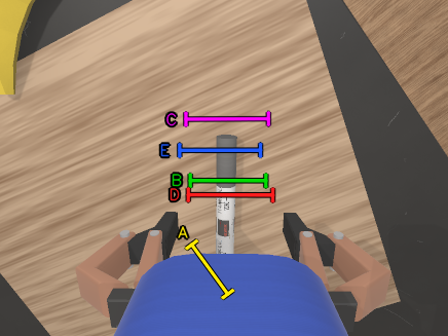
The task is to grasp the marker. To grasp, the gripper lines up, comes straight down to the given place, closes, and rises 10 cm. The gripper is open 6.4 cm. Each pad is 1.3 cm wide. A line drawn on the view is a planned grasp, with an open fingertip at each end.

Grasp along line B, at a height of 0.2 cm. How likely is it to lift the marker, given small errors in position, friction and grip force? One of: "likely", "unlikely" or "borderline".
likely
